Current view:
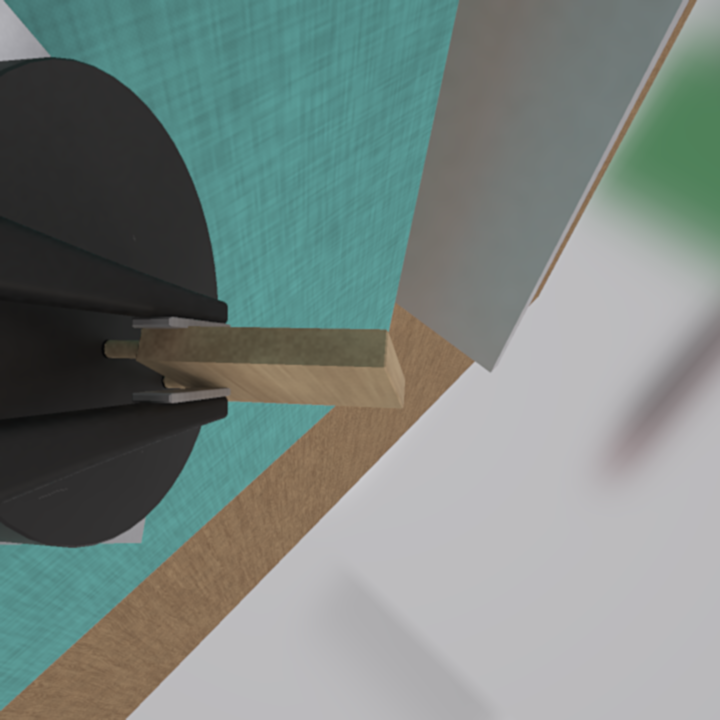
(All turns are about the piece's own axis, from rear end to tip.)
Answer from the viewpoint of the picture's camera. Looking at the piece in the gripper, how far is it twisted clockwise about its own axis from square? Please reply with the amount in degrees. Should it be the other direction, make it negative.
17

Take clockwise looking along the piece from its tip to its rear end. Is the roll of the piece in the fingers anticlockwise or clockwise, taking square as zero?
Anticlockwise

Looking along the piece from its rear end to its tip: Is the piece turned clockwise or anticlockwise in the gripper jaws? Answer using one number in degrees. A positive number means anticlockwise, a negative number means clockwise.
-17

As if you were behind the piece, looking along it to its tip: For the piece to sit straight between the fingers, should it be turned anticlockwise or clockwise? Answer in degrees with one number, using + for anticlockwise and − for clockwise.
17

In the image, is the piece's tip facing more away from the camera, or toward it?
Away
